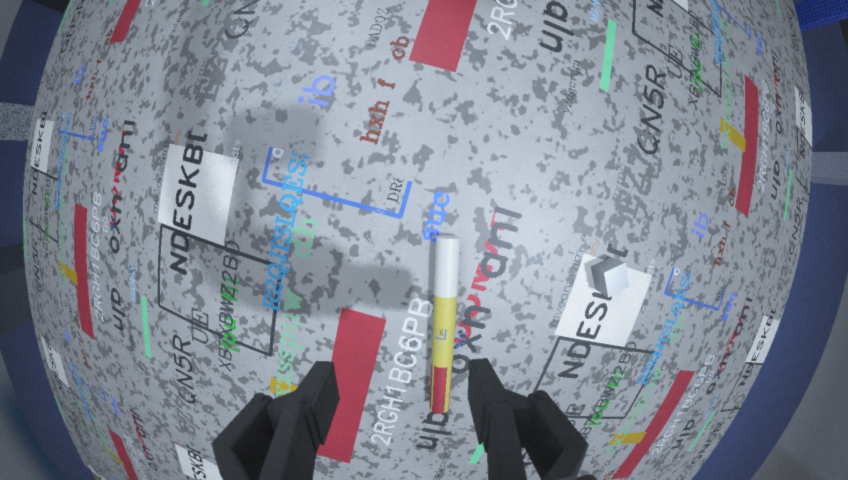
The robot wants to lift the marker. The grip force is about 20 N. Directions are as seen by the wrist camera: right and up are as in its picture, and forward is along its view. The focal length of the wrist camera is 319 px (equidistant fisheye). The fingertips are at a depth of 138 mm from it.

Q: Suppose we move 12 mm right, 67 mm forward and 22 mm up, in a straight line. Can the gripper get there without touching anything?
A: Yes.
